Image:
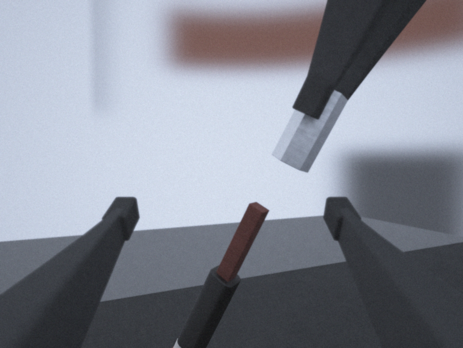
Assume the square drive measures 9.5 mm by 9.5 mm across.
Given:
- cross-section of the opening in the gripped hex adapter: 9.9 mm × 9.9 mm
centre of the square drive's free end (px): (259, 207)
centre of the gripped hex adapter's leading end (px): (289, 163)
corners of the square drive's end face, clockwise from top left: (248, 203), (256, 201), (269, 210), (262, 212)
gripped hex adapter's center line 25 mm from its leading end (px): (313, 119)
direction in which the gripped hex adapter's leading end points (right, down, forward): [-0.44, 0.88, 0.20]
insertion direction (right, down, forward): [-0.40, 0.88, 0.26]
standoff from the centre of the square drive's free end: 29.4 mm
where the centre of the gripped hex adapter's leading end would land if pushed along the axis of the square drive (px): (265, 211)
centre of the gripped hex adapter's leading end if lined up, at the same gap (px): (282, 159)
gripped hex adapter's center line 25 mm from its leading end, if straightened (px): (311, 119)

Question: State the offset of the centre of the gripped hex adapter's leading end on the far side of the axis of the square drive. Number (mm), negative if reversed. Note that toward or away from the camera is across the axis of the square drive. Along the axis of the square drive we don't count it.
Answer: -1.9

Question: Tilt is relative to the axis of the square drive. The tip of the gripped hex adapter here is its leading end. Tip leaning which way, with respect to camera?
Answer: Toward the camera.

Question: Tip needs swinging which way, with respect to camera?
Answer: Away from the camera.

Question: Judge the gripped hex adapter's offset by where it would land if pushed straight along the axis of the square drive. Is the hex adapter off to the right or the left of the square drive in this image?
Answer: The right

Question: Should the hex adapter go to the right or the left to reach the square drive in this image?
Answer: The left

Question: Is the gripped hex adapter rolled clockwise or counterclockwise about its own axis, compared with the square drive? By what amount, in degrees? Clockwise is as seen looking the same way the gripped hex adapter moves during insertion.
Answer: counterclockwise, 21°
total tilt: 4°
